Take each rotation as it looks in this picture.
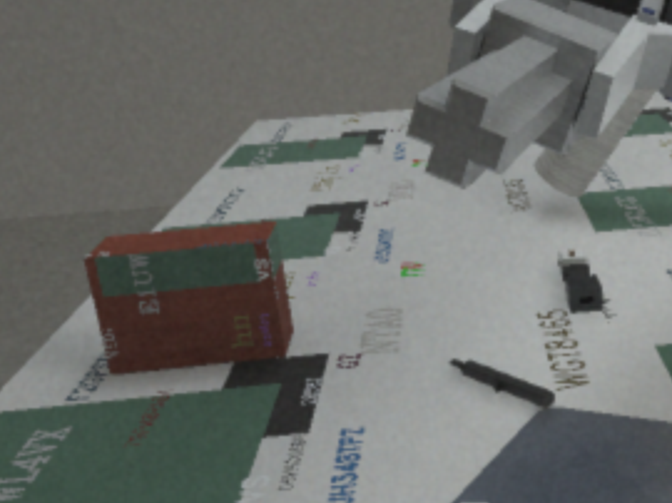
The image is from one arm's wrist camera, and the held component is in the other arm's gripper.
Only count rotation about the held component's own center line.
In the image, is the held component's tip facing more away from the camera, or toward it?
Toward

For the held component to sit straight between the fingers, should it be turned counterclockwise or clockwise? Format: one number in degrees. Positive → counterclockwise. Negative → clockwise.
5

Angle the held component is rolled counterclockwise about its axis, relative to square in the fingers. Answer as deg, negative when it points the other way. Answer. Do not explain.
-5
